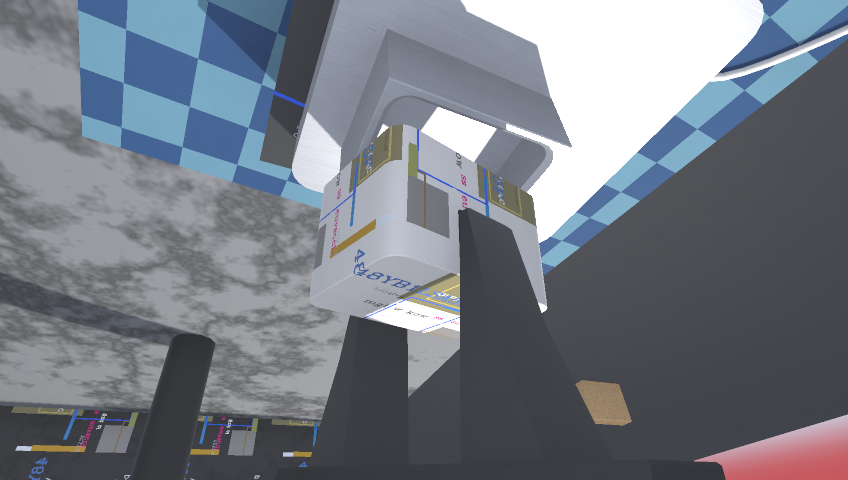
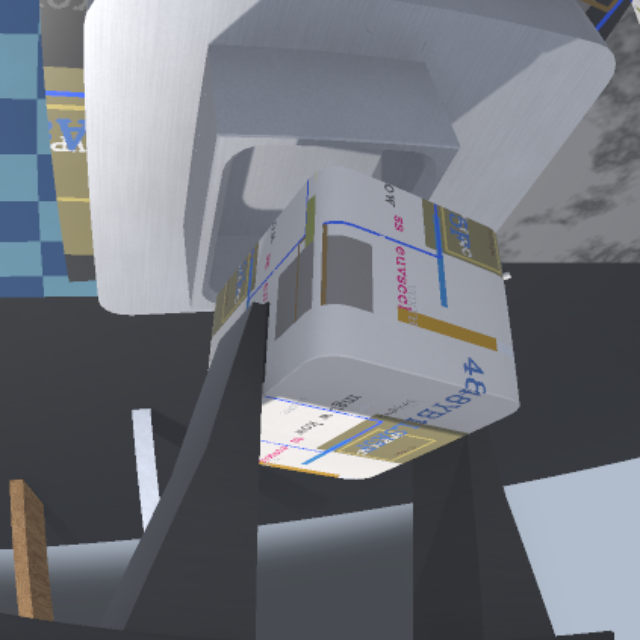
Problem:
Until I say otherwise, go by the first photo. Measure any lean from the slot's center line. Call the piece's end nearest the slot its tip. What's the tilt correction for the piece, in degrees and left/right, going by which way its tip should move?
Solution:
6° left
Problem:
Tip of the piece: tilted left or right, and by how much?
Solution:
Right by 6°
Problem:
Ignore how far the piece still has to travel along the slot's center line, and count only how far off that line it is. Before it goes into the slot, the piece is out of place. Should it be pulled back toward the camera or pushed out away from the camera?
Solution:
Pushed out
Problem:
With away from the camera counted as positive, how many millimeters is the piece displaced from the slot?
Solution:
-7.9 mm
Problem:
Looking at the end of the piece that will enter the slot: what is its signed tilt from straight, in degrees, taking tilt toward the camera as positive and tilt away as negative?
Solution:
10°
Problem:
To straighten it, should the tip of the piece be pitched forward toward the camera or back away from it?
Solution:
The tip should be pitched back away from the camera.
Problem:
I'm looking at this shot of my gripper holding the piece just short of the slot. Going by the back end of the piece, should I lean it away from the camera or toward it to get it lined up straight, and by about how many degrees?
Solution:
Toward the camera, 10°
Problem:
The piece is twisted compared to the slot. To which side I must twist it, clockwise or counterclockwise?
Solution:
Counterclockwise
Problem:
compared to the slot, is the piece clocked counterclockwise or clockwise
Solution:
clockwise
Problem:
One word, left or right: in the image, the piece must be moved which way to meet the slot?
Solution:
right
